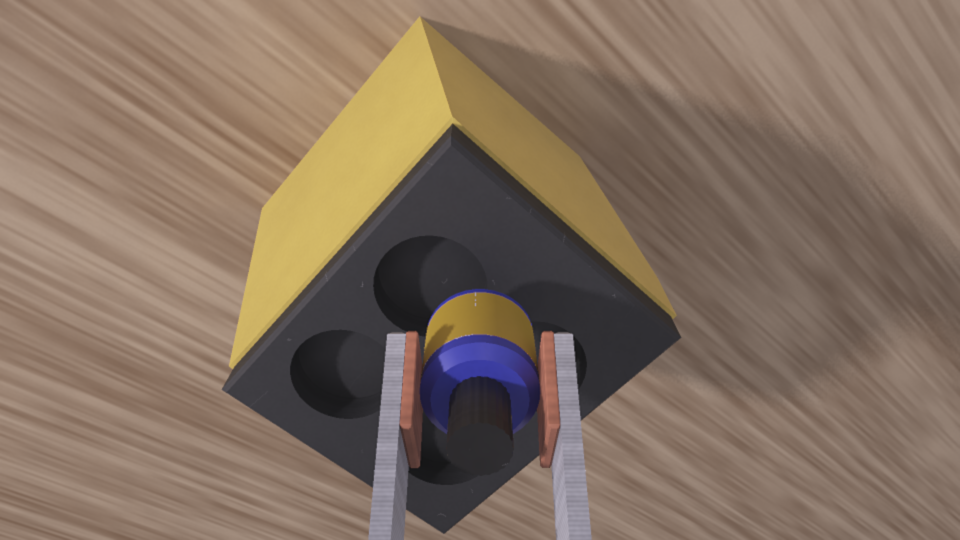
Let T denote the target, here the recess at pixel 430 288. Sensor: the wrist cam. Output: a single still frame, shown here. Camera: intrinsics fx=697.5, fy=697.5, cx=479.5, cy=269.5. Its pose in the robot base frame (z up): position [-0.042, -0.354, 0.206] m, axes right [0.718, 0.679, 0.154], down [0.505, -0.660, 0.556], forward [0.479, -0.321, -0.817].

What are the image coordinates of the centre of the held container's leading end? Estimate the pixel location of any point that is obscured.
(480, 330)
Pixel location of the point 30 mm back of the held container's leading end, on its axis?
(480, 429)
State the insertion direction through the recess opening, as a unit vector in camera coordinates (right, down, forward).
[0.00, -0.44, 0.90]
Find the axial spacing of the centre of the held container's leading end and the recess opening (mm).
8.9 mm
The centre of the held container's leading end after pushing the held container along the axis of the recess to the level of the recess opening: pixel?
(480, 308)
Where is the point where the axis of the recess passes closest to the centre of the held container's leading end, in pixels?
(427, 309)
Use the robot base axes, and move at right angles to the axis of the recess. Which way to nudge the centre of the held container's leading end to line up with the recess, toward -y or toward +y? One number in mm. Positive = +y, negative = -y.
-3.4
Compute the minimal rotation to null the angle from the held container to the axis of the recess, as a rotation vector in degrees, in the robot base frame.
[0, 0, 0]
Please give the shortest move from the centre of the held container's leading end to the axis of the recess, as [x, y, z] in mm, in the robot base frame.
[-10.4, -3.4, -2.2]
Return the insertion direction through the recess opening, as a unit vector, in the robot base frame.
[0.21, 0.00, -0.98]
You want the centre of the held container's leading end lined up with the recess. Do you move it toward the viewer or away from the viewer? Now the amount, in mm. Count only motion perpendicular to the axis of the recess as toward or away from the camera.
Toward, 4.0 mm
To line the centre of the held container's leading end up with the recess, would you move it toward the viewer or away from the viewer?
Toward
